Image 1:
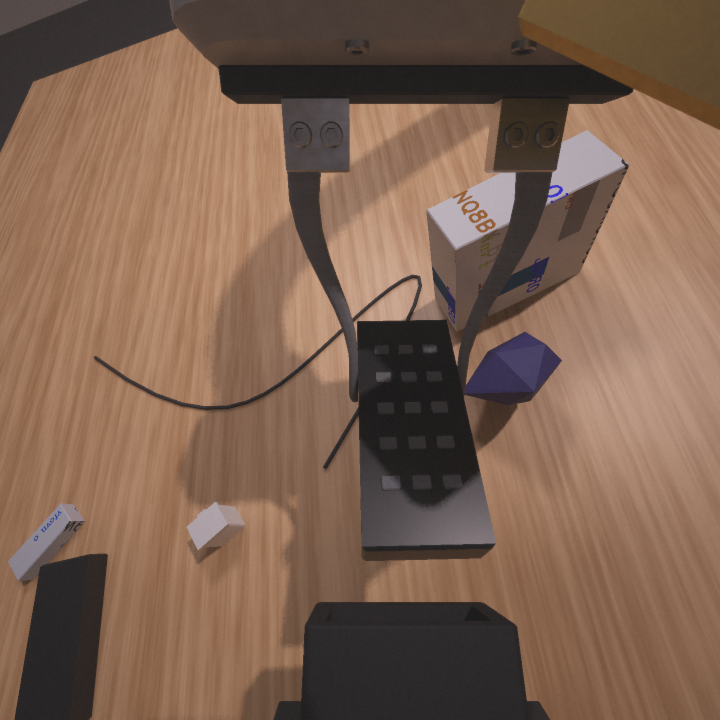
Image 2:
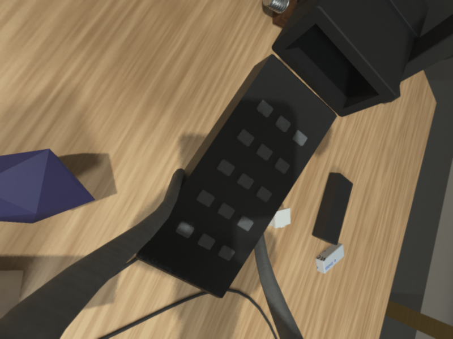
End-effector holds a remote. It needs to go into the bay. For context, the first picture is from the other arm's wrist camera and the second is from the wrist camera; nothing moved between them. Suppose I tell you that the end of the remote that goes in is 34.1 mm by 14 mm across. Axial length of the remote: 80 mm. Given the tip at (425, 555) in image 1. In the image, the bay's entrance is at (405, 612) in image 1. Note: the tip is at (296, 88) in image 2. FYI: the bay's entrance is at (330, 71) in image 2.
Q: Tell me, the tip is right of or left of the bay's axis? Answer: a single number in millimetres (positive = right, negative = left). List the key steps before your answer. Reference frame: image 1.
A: Tip at (425, 555), bay at (405, 612)
Gap along the axis ≈ 11.7 mm
Pushed straight in, it lands at (429, 606)
Its miss has a component of 24.2 px right
Scale that way ≈ 4.1 px/mm
Offset = 24.2 / 4.1 = 5.9 mm
Answer: 5.9
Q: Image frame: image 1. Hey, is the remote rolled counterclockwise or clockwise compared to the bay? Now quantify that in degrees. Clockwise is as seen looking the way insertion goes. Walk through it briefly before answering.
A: Across its tip, its midline runs from (365, 556) to (486, 553)
Matched to the bay, that would run from (365, 556) to (486, 553)
So it's rolled about 0°
Answer: 0°
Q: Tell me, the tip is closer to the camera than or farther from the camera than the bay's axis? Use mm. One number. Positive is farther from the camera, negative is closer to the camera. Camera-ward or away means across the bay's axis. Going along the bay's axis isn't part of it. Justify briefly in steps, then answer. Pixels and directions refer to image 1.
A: Image 1: tip at (425, 555), bay at (405, 612)
Image 2: tip at (296, 88), bay at (330, 71)
Let g be the gap along the axis, d the offset away from image 1's camera, and s the offset to the right in image 1
s ≈ 5.9 mm
In image 1 it looks 12.8 mm out along the axis: 0.98 g + 0.19 d - 0.01 s = 12.8
In image 2 it looks -9.0 mm across the axis (right is positive): -0.63 d - 0.78 s = -9.0
Solving: g = 11.8 mm, d = 7.0 mm
Answer: 7.0
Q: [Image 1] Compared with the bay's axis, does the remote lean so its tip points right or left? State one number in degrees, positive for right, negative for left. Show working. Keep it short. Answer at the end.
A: Tip at (425, 555)
50 mm back along its center line: (407, 396)
If it were straight, that would be at (415, 377)
The difference has a component of 8.3 px left
At about 3.05 px/mm, that's 8.3 / 3.05 = 2.7 mm
Its rear end leans asin(2.7 / 50) = 3° that way, so its tip points right
Answer: 3
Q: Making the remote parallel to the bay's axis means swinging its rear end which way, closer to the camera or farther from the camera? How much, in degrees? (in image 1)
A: Closer, 15°
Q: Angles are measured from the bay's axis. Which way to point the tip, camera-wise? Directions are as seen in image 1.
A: Away from the camera.
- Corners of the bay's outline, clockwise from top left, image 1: (331, 605), (472, 605), (492, 620), (326, 620)
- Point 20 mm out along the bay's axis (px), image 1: (401, 521)
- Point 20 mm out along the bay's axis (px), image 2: (312, 110)
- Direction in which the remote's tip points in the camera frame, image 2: [0.55, -0.83, 0.08]
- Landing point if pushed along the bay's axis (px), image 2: (307, 67)
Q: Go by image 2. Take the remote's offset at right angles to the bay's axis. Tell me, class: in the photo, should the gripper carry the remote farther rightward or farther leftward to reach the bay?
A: It should carry it farther rightward.
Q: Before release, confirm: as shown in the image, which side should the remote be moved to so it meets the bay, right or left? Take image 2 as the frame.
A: Right
